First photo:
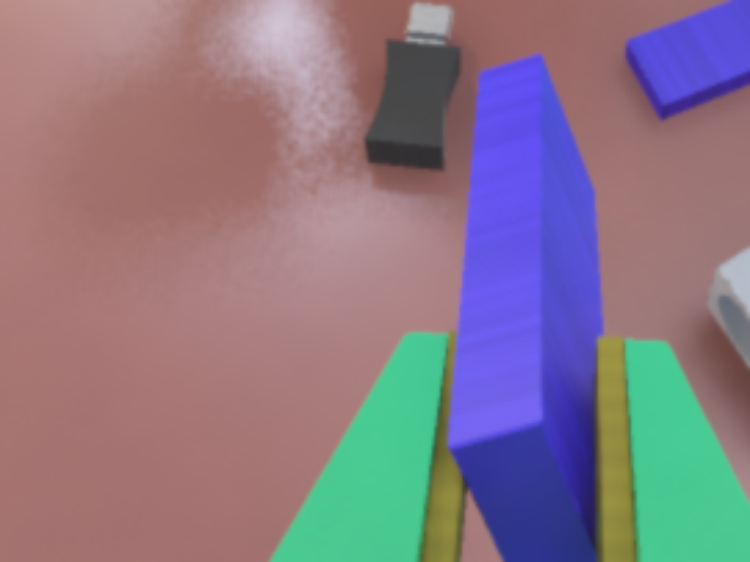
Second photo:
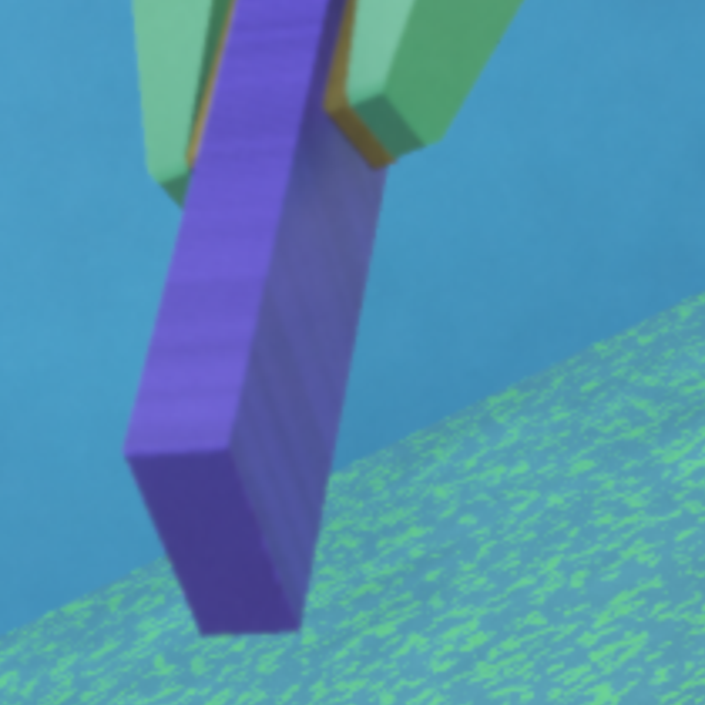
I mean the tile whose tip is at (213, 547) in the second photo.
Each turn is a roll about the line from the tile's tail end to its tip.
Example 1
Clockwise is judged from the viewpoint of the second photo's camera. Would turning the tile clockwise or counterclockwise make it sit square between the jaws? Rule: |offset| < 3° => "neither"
Counterclockwise
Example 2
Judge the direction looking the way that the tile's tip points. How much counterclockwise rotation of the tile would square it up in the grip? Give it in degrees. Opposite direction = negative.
-21
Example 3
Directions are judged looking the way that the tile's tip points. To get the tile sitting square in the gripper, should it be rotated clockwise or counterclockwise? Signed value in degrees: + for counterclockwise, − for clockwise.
-21
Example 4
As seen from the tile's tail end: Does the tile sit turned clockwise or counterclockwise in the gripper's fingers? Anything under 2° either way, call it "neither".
Counterclockwise
